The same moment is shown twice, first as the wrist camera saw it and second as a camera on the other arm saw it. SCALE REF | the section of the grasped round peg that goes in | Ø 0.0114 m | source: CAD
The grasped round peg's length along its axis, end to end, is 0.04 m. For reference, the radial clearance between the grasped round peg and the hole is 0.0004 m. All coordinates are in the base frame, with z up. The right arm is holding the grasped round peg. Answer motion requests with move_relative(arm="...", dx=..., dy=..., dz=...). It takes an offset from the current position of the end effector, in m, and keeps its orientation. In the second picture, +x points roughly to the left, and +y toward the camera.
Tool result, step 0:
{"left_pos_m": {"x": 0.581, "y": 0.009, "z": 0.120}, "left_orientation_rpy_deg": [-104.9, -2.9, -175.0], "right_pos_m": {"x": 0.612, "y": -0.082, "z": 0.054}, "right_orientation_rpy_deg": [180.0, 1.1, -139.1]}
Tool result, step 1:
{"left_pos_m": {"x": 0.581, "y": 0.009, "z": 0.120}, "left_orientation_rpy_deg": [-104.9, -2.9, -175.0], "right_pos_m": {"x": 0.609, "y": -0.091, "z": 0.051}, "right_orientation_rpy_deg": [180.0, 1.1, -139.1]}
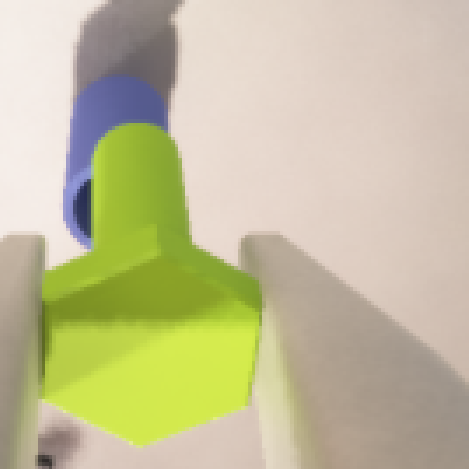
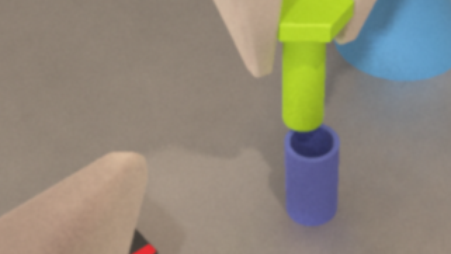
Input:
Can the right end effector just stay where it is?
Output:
move_relative(arm="right", dx=0.000, dy=0.000, dz=0.000)
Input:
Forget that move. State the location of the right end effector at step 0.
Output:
{"x": 0.612, "y": -0.082, "z": 0.054}
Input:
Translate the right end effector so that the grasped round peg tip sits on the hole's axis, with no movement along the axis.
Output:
move_relative(arm="right", dx=-0.004, dy=0.008, dz=0.000)
